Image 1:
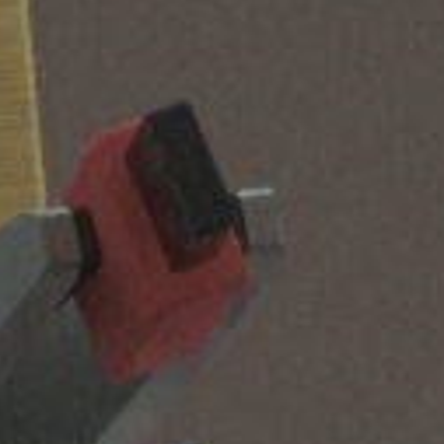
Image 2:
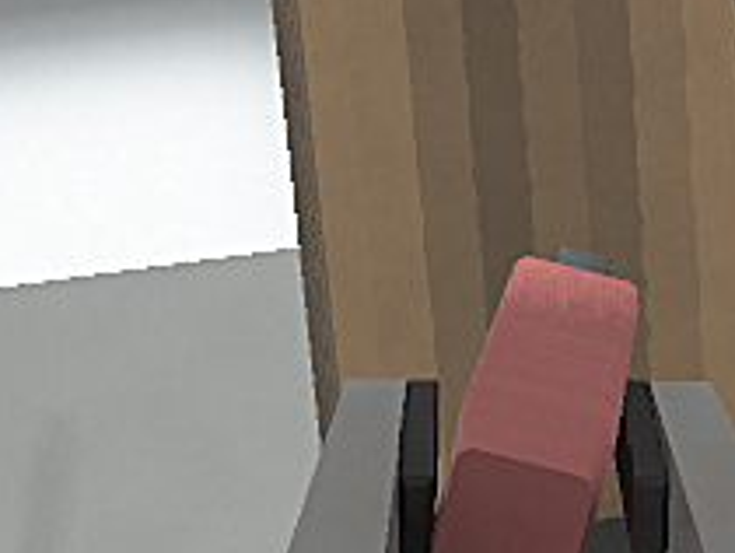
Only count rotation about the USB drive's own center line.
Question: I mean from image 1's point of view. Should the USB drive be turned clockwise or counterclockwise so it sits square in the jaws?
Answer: Clockwise
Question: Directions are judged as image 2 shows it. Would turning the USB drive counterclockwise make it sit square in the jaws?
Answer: Yes
